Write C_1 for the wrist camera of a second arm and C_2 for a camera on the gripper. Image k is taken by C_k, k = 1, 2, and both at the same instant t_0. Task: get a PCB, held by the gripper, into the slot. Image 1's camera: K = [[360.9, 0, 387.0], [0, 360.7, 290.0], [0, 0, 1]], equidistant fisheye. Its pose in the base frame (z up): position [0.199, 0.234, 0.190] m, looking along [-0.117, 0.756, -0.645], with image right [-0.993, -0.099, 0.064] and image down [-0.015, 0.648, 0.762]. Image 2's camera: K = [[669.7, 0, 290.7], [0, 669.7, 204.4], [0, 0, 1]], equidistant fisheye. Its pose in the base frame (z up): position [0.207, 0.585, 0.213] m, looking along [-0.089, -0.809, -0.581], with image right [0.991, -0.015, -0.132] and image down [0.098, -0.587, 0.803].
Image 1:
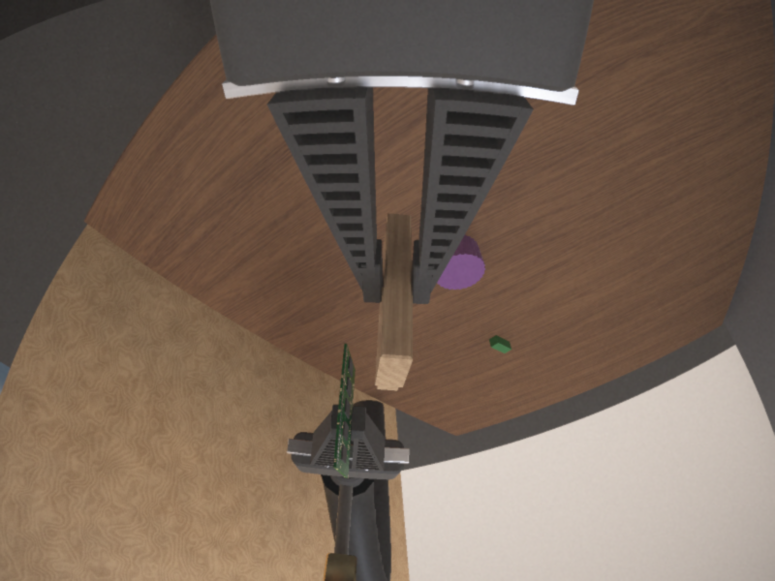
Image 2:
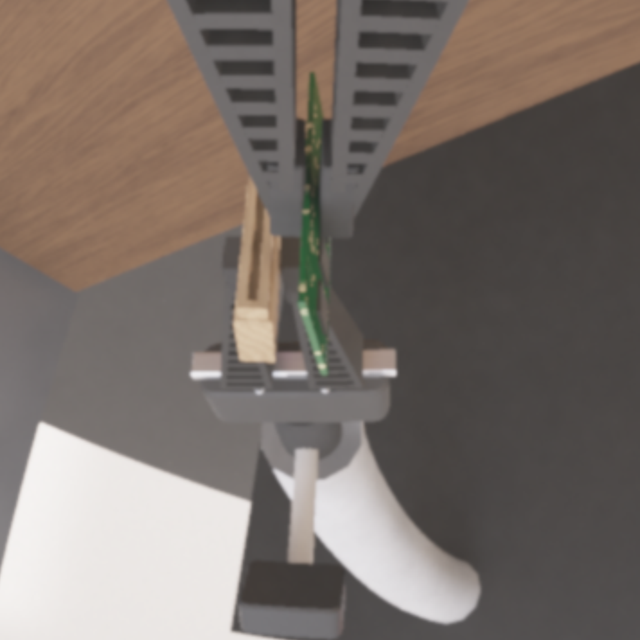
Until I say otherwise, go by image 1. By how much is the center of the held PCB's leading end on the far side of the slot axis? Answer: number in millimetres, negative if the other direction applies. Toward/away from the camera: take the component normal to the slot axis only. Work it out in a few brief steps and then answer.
Image 1: leading end at (340, 401), slot at (389, 318)
Image 2: leading end at (327, 256), slot at (260, 207)
Let g be the gap along the axis, d the offset away from image 1's camera, and s the offset to the right in image 1
s ≈ -22.2 mm
In image 1 it looks 50.4 mm out along the axis: 0.56 g - 0.83 d - 0.08 s = 50.4
In image 2 it looks -15.4 mm out along the axis: 0.62 g + 0.78 d + 0.07 s = -15.4
Solving: g = 27.8 mm, d = -39.8 mm
Final answer: -39.8
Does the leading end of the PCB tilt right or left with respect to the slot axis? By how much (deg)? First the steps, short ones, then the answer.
Leading end at (340, 401)
30 mm back along its center line: (348, 417)
If it were straight, that would be at (340, 417)
The difference has a component of 7.9 px right
At about 1.6 px/mm, that's 7.9 / 1.6 = 4.9 mm
Its back end leans asin(4.9 / 30) = 9° that way, so its leading end points left
Final answer: 9 deg left
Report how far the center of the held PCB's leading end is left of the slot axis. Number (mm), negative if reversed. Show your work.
Leading end at (340, 401), slot at (389, 318)
Gap along the axis ≈ 27.8 mm
Pushed straight in, it lands at (339, 381)
Its miss has a component of 43.4 px left
Scale that way ≈ 1.96 px/mm
Offset = 43.4 / 1.96 = 22.1 mm
Final answer: 22.1
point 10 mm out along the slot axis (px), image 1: (387, 328)
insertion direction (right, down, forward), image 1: [0.10, -0.61, -0.79]
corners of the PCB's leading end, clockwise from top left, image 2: (326, 163), (331, 163), (327, 369), (321, 369)
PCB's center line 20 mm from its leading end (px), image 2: (317, 213)
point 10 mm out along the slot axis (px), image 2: (259, 189)
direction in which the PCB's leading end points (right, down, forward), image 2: [0.17, 0.62, 0.77]
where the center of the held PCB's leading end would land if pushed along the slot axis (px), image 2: (324, 304)
